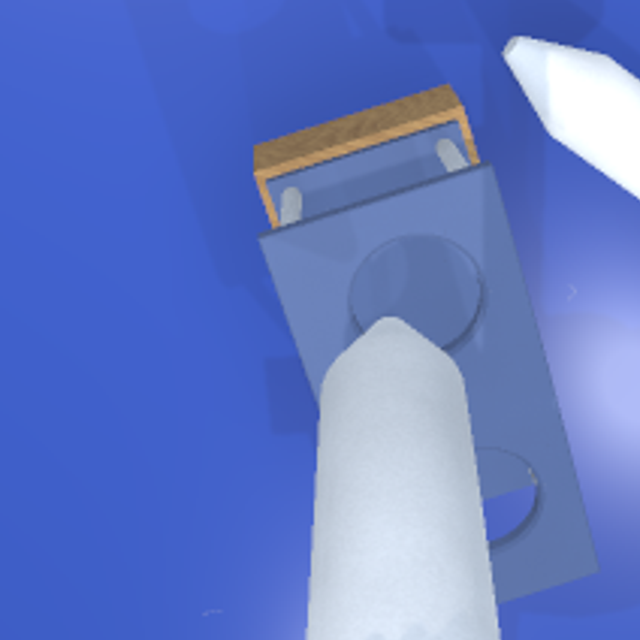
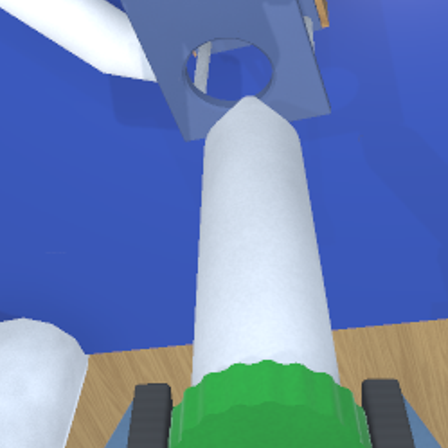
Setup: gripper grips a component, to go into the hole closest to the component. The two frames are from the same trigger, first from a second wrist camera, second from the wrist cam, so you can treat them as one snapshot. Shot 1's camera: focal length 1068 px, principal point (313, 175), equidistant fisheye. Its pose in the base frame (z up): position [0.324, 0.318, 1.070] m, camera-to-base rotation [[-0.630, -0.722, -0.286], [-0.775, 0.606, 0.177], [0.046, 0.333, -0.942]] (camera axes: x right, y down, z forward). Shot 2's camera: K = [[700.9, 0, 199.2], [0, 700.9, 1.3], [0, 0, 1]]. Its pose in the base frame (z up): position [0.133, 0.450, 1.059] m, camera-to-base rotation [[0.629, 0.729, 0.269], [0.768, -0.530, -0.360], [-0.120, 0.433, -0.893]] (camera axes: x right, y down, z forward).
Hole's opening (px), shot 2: (228, 76)
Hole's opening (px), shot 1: (417, 301)
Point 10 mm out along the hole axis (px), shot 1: (422, 317)
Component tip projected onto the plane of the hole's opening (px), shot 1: (384, 305)
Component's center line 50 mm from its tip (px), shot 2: (255, 208)
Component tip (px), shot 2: (249, 105)
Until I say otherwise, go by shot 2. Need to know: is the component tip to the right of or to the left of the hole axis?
Right
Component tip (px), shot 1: (389, 330)
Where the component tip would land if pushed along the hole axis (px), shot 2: (251, 75)
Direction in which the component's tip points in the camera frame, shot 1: [0.04, -0.39, 0.92]
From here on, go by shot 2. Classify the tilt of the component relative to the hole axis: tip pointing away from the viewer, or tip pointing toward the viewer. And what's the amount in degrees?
Away, 10°
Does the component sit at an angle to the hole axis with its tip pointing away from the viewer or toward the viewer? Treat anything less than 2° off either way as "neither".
Away
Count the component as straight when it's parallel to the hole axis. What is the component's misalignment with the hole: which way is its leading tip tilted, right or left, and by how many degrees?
Left, 2 degrees
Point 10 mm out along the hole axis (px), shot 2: (227, 95)
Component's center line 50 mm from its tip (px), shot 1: (396, 480)
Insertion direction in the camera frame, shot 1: [-0.01, -0.23, 0.97]
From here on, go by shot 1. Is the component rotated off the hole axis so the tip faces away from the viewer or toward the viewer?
Toward
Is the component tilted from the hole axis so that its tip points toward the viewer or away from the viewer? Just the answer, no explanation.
Toward
